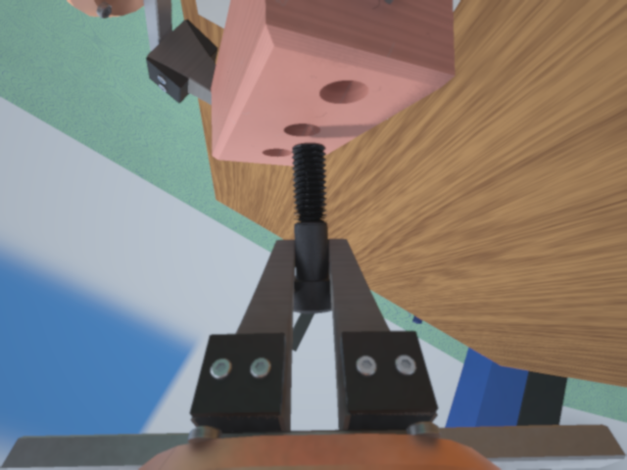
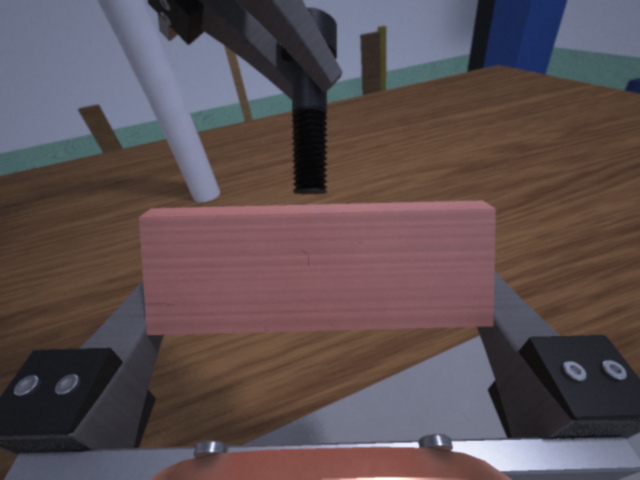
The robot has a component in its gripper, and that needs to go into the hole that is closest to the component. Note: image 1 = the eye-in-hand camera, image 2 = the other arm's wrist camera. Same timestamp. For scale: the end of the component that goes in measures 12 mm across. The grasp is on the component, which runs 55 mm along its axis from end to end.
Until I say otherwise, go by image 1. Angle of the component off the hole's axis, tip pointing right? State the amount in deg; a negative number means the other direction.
0

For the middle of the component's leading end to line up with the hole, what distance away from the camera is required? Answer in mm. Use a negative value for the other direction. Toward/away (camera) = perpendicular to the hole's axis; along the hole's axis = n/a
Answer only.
-2.6

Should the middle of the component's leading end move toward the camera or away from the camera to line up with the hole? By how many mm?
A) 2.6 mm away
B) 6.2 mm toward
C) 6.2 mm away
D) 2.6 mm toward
D

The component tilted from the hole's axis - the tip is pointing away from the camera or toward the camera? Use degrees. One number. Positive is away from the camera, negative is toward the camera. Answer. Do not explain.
-1

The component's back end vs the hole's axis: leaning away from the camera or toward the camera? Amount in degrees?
Away, 1°
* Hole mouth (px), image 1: (302, 130)
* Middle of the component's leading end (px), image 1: (308, 147)
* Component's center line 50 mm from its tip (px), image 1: (312, 292)
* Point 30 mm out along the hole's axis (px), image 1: (303, 220)
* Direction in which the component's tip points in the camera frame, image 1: [-0.03, -1.00, -0.01]
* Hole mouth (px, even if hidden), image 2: (305, 207)
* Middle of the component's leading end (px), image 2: (310, 193)
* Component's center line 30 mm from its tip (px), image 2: (309, 102)
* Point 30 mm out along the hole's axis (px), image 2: (303, 114)
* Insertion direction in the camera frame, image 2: [0.02, 1.00, 0.07]
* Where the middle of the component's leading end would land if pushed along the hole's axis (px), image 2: (310, 207)
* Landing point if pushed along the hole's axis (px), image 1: (308, 133)
